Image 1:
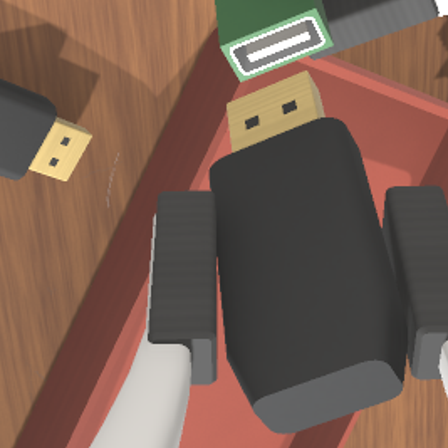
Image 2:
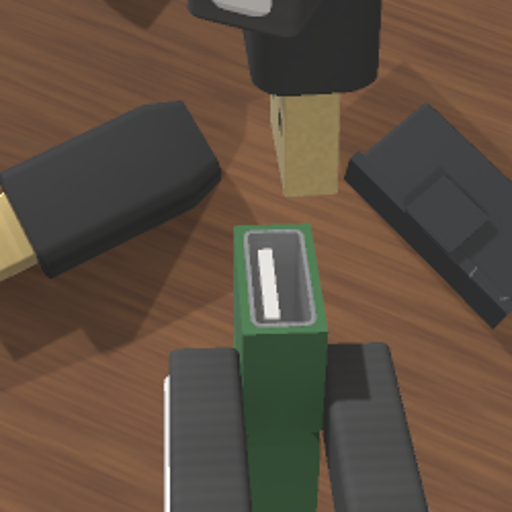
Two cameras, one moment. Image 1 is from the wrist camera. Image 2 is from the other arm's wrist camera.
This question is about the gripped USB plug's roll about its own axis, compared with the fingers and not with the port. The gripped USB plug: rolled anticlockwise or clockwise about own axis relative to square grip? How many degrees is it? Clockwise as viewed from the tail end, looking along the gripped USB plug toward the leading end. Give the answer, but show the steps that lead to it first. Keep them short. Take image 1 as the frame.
Across its leading end, its midline runs from (232, 113) to (313, 80)
Square in the fingers, that would run from (228, 99) to (316, 93)
So it's rolled about 25° anticlockwise
Final answer: 25° anticlockwise

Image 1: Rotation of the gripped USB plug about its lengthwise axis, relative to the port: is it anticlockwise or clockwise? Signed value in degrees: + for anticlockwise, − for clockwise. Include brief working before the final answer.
Across its leading end, its midline runs from (232, 113) to (313, 80)
Matched to the port, that would run from (231, 112) to (313, 80)
So it's rolled about 2° anticlockwise
Final answer: 2

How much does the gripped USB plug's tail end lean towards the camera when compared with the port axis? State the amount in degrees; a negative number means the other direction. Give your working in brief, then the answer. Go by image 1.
Leading end at (272, 96)
30 mm back along its center line: (305, 277)
If it were straight, that would be at (302, 273)
The difference has a component of 4.5 px further from the camera
At about 5.86 px/mm, that's 4.5 / 5.86 = 0.8 mm
Its tail end leans asin(0.8 / 30) = 2° that way, so its leading end points nearer to the camera
Final answer: -2

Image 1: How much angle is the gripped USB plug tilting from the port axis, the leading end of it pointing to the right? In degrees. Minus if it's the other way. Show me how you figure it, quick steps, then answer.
Leading end at (272, 96)
30 mm back along its center line: (305, 277)
If it were straight, that would be at (302, 273)
The difference has a component of 2.2 px to the right
At about 9.07 px/mm, that's 2.2 / 9.07 = 0.2 mm
Its tail end leans asin(0.2 / 30) = 0° that way
Final answer: 0

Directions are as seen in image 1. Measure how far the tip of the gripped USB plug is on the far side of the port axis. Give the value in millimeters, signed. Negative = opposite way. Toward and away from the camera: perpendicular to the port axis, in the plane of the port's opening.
-1.5

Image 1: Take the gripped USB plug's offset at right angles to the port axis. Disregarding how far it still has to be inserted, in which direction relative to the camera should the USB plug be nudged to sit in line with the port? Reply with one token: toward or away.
away
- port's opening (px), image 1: (277, 46)
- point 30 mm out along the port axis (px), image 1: (305, 195)
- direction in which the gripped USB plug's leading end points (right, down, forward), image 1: [-0.10, -0.60, 0.79]
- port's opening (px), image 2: (278, 276)
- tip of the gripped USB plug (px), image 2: (302, 155)
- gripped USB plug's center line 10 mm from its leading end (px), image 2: (303, 58)
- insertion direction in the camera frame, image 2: [0.01, 0.81, 0.58]
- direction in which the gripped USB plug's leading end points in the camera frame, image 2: [0.04, 0.81, 0.58]
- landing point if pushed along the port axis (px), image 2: (297, 264)
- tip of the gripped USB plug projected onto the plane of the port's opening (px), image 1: (262, 40)
